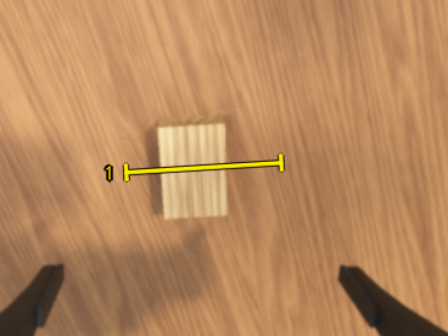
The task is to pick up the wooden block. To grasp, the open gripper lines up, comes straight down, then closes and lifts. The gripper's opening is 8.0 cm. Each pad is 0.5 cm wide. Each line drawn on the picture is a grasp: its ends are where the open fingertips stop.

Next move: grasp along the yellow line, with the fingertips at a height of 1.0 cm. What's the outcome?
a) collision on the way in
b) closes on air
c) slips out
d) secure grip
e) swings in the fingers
d
